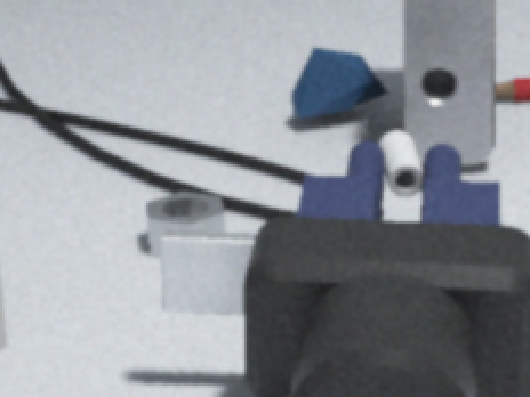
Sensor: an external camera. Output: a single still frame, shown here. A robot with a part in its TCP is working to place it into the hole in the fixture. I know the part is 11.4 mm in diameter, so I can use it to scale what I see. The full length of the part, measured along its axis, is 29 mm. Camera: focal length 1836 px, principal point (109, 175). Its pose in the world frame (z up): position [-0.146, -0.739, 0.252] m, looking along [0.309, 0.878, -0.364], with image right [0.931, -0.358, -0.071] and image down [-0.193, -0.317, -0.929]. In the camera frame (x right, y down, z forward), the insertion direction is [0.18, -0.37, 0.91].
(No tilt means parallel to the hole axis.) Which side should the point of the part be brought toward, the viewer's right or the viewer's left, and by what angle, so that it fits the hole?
The viewer's right, 8.3°
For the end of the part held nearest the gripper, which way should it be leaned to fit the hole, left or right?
left
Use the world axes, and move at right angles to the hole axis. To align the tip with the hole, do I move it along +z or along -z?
-z
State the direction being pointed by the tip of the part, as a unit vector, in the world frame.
[0.40, 0.92, 0.01]
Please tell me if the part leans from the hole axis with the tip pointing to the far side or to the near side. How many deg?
0.4° to the far side
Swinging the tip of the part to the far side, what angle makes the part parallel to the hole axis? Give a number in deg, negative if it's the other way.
-0.4
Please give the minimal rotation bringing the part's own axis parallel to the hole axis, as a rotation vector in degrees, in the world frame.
[0, 0, -8]
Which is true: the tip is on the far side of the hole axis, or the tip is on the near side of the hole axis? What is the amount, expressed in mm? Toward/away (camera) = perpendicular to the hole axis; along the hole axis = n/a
0.8 mm to the near side
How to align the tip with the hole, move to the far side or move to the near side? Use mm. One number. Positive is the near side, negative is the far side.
-0.8
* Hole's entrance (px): (438, 85)
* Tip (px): (396, 147)
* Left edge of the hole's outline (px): (421, 84)
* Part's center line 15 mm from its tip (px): (401, 164)
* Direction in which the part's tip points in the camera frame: [0.04, -0.37, 0.93]
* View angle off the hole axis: 19.0°
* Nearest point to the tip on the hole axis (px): (434, 152)
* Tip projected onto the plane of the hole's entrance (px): (403, 81)
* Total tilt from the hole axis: 8.3°
